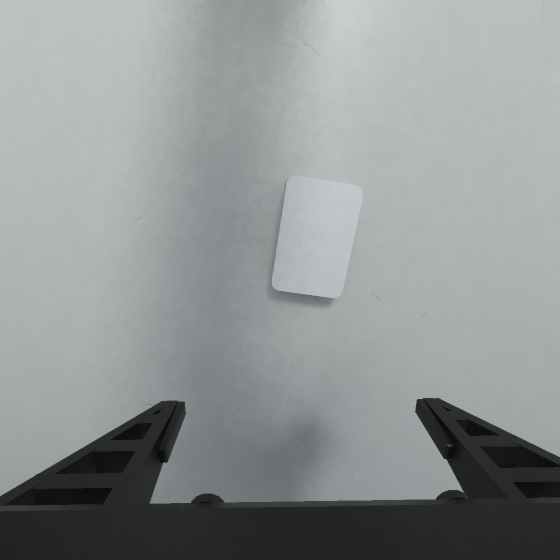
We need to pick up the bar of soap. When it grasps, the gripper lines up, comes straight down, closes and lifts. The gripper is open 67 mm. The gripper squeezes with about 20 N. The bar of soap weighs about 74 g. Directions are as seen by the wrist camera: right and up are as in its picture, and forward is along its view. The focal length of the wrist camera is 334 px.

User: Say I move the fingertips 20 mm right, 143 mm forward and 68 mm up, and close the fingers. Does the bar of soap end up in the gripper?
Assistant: Yes.

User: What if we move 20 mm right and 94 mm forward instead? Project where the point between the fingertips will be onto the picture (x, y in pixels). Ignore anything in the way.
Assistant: (325, 343)

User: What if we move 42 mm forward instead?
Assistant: (294, 368)

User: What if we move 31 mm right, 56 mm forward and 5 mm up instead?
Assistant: (362, 348)

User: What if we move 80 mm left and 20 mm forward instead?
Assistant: (68, 384)

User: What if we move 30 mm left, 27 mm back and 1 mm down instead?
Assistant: (166, 460)

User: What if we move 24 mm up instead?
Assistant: (301, 322)
